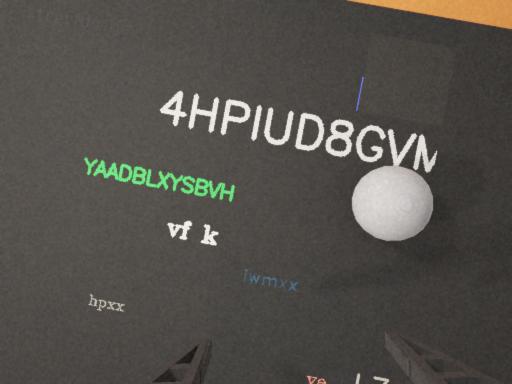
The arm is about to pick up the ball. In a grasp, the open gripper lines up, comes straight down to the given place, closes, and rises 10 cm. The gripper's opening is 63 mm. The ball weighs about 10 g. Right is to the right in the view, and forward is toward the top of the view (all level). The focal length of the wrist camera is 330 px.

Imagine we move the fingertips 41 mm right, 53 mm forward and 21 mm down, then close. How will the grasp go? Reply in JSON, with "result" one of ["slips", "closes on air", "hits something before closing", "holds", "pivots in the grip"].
{"result": "holds"}
